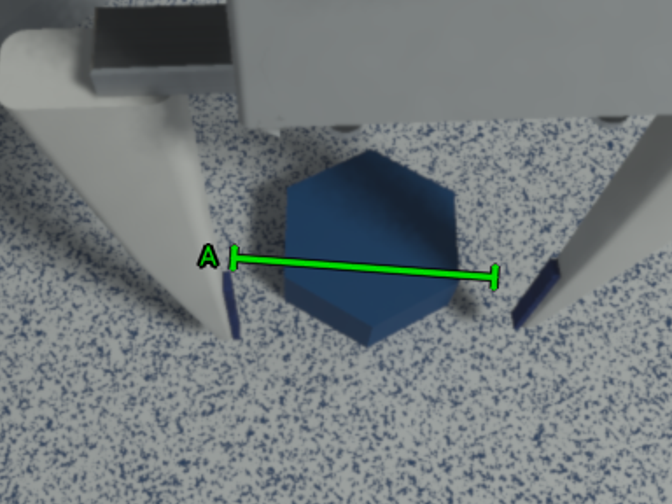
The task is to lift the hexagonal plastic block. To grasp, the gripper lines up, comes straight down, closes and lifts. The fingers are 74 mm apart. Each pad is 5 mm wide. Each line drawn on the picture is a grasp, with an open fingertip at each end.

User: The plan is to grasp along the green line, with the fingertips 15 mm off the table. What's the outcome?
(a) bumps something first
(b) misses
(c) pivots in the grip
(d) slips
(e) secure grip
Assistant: e
